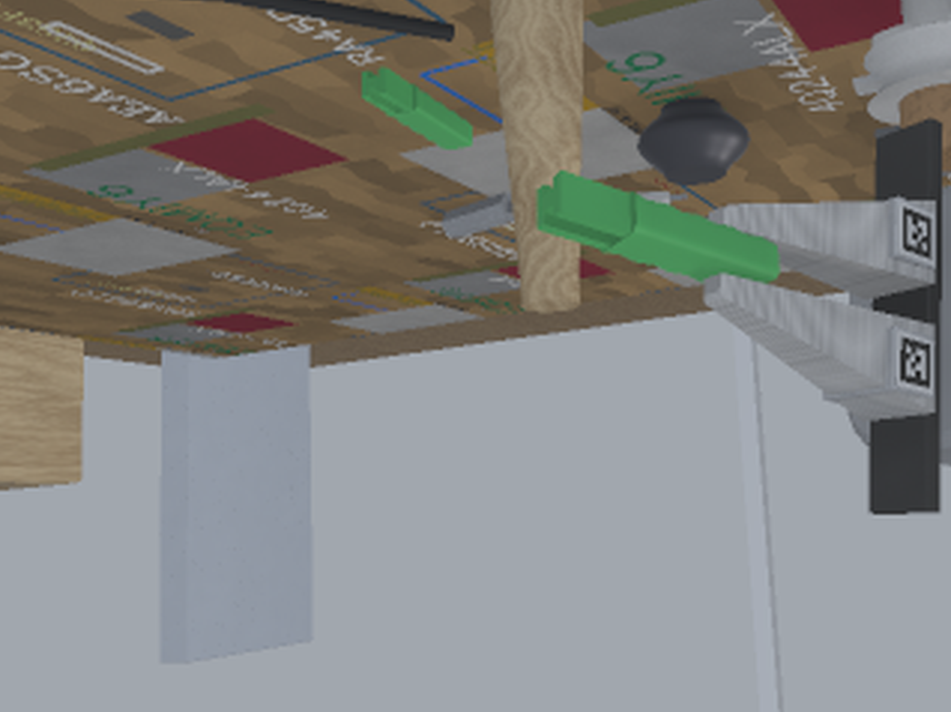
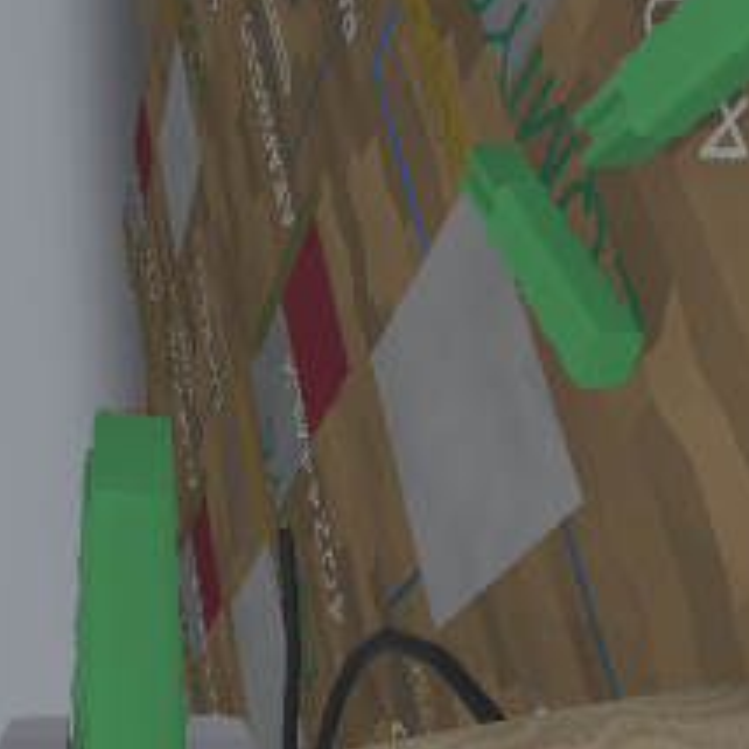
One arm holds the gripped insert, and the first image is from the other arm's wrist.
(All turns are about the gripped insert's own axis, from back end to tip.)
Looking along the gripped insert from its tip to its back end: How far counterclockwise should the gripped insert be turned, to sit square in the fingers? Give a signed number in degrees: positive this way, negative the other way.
-11

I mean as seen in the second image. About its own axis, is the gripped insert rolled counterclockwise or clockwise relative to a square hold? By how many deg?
11° clockwise

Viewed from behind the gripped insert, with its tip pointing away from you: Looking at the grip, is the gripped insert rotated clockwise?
yes

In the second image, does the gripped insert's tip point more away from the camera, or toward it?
away
